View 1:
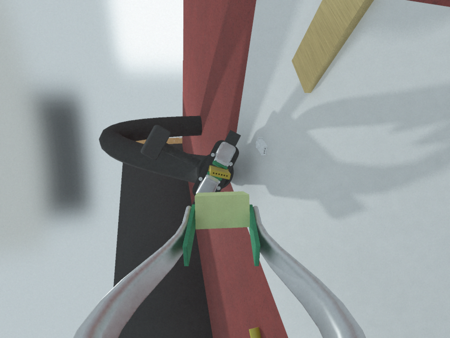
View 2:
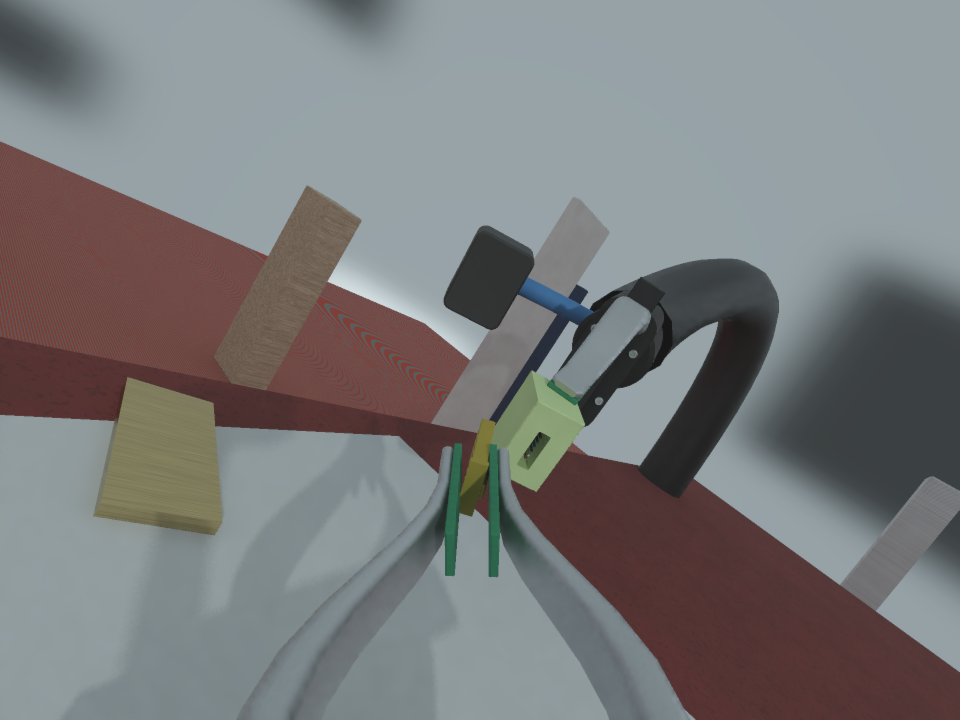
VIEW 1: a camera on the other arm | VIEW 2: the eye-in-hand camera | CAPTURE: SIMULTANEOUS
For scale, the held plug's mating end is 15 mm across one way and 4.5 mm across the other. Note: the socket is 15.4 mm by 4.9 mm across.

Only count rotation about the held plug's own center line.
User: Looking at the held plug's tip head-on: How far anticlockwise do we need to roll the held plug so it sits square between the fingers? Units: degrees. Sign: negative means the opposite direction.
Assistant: -14.6
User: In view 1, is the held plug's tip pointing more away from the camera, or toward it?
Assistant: Toward
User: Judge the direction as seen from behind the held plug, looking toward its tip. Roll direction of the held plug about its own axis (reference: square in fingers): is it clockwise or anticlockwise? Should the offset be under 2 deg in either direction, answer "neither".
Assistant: Clockwise
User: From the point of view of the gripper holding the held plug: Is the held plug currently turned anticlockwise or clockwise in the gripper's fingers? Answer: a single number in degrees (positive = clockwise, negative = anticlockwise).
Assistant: +14.6
